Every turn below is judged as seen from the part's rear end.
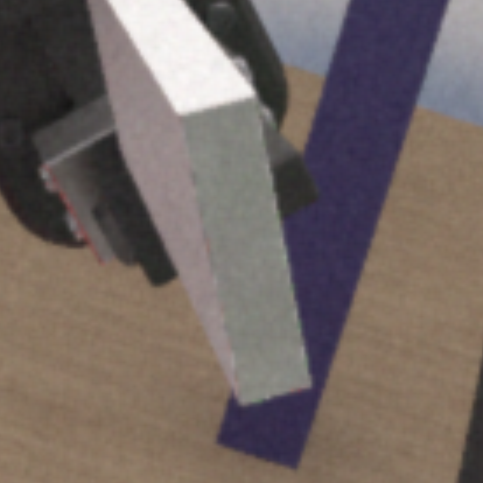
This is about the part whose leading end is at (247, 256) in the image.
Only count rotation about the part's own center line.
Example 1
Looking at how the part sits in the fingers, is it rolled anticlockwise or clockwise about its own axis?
Anticlockwise

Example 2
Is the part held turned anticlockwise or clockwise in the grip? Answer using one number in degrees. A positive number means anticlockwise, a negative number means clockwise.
15
